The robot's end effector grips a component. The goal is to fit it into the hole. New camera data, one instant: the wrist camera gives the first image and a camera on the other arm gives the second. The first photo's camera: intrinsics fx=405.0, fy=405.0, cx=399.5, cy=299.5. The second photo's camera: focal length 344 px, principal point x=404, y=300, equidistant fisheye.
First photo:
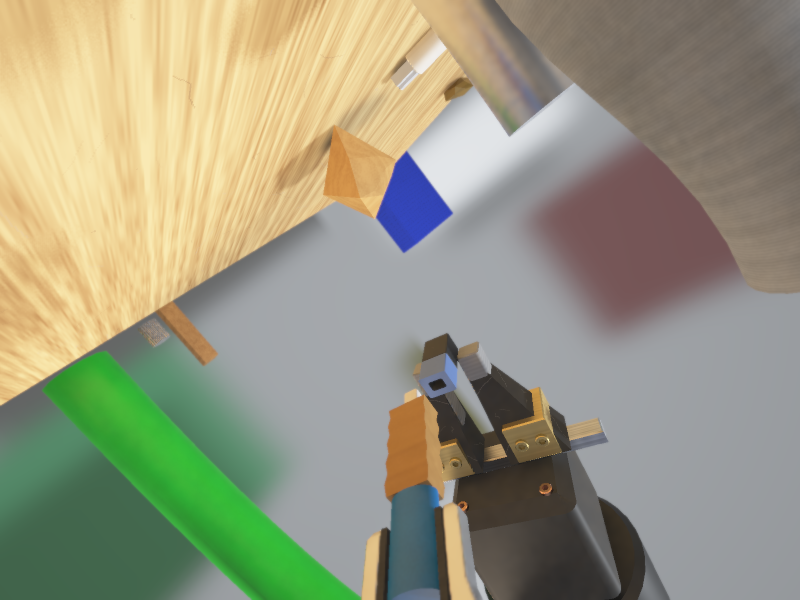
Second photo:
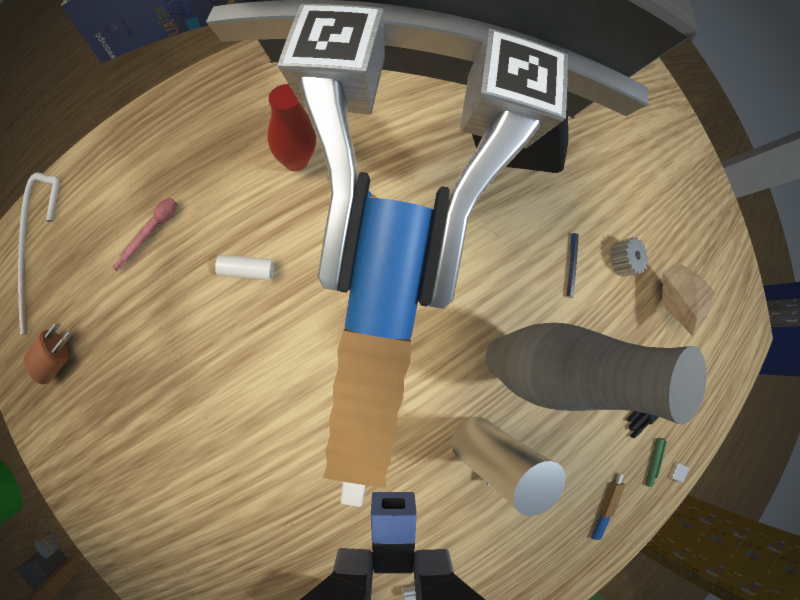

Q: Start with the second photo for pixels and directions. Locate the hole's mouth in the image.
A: x=393, y=503
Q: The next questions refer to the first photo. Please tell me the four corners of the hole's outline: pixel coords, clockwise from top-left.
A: x=427, y=383, x=441, y=378, x=447, y=386, x=433, y=391
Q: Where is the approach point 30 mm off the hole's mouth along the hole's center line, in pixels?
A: x=430, y=453
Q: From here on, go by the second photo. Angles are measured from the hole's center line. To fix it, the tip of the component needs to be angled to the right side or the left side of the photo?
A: It needs to be angled to the right side.
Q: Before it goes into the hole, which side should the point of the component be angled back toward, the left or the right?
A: It should be angled back toward the right.
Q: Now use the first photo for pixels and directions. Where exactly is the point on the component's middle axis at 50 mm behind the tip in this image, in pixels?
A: x=415, y=521
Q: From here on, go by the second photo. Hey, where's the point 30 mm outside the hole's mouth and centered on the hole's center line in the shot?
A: x=394, y=394
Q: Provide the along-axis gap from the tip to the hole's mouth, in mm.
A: 0.5 mm
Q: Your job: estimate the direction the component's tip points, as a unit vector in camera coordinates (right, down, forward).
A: [-0.17, 0.98, 0.12]
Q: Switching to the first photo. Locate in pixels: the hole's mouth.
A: x=437, y=384
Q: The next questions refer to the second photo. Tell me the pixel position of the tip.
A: x=351, y=500
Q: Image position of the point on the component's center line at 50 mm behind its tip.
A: x=383, y=298
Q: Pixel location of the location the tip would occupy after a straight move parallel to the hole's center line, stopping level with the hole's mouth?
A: x=351, y=502
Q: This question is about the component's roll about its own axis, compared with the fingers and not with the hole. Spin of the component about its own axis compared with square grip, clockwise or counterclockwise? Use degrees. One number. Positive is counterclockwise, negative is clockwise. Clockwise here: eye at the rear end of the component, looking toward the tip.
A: 0
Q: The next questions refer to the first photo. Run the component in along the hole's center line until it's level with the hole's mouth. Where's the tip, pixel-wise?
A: x=413, y=393
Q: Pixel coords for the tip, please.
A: x=412, y=394
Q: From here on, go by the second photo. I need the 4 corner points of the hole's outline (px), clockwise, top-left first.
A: x=381, y=498, x=404, y=498, x=405, y=508, x=381, y=508
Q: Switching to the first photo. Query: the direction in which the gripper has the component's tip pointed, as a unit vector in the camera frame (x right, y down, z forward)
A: [0.02, -0.43, 0.90]
